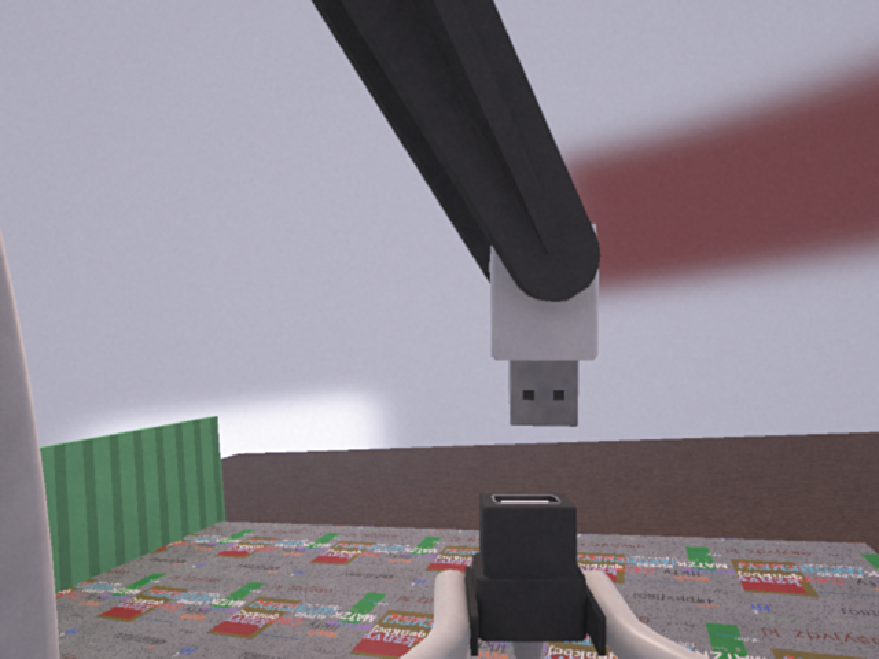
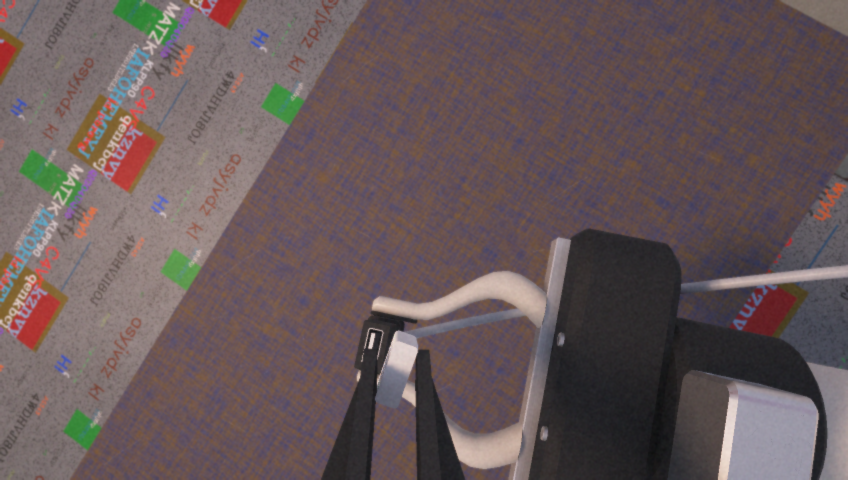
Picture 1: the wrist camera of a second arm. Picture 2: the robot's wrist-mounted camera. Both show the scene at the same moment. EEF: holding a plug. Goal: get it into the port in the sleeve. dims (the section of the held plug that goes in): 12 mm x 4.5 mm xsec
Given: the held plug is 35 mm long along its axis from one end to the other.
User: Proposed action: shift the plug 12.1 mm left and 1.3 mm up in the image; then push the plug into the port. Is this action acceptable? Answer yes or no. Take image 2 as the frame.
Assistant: No. Swing the plug's tail end 9 degrees left and 3 degrees up in the image, pivoting on its tip. Turn it 8 degrees counterclockwise, as seen from its tail end. Then make that move, and guide it straight in.
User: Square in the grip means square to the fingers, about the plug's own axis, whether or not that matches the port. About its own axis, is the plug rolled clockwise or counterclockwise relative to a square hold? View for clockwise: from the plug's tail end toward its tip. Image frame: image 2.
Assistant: Clockwise
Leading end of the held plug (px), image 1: (542, 422)
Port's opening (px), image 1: (525, 499)
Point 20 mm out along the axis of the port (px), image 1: (524, 400)
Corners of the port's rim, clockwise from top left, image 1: (493, 495), (553, 495), (559, 502), (496, 502)
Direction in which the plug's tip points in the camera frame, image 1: [0.02, 0.99, 0.10]
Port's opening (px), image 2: (372, 346)
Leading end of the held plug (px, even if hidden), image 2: (397, 355)
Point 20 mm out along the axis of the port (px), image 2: (359, 351)
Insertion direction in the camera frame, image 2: [0.11, 0.13, 0.99]
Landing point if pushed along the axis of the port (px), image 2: (404, 350)
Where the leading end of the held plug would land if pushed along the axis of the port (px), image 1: (544, 518)
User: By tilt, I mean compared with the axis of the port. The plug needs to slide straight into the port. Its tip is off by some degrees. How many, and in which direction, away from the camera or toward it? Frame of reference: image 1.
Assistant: 10 degrees, away from the camera.
